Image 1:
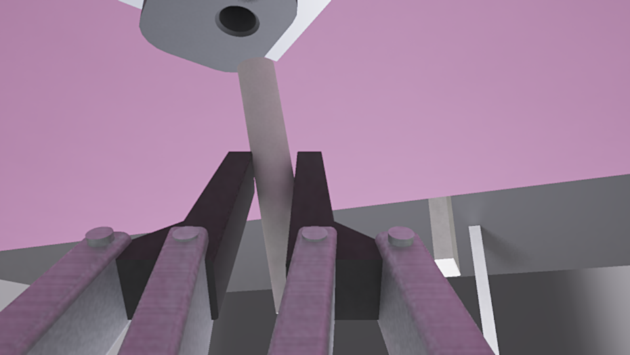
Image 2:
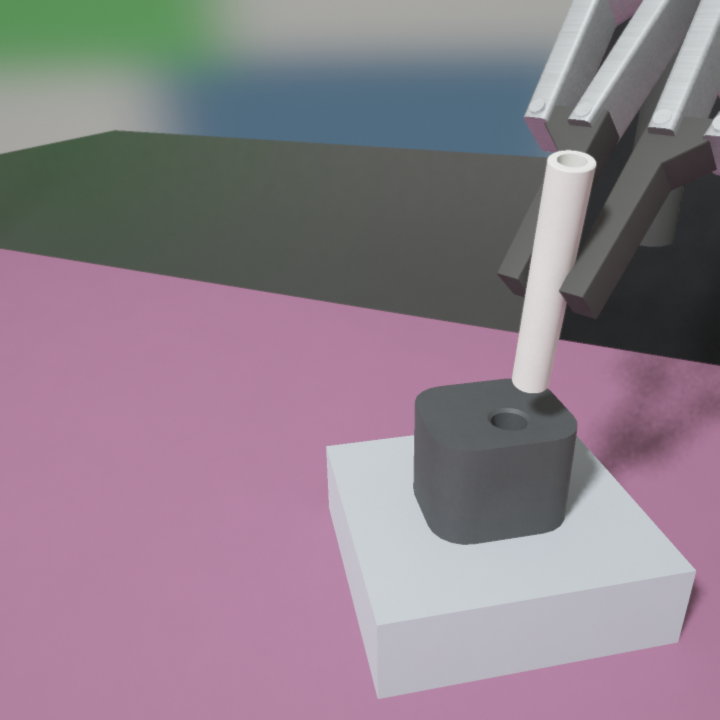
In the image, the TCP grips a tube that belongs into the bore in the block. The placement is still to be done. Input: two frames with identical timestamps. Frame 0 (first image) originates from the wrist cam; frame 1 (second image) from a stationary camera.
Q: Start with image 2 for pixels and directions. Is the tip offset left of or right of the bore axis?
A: Right
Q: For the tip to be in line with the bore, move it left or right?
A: Left
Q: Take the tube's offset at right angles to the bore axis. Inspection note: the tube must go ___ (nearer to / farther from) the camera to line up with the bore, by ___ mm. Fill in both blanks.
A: Farther from, 4 mm
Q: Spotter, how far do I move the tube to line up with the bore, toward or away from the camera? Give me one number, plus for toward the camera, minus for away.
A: -4 mm
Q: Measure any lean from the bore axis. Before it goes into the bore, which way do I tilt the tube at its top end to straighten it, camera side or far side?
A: Far side
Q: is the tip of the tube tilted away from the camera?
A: yes
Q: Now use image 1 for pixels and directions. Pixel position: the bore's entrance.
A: (237, 21)
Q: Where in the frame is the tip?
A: (255, 66)
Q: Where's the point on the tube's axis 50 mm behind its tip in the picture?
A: (283, 232)
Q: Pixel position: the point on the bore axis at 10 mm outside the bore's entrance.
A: (235, 47)
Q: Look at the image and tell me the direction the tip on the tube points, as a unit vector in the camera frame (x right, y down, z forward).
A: [-0.18, -0.96, 0.21]
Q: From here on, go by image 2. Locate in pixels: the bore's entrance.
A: (509, 418)
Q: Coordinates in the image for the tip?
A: (530, 380)
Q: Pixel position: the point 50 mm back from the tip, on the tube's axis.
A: (557, 237)
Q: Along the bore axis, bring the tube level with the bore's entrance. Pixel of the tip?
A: (525, 427)
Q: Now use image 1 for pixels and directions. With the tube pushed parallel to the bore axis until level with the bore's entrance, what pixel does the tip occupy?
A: (258, 22)
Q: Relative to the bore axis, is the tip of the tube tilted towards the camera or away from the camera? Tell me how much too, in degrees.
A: Towards, 9°
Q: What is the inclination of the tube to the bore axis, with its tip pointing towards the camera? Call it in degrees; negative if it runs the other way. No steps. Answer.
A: 9
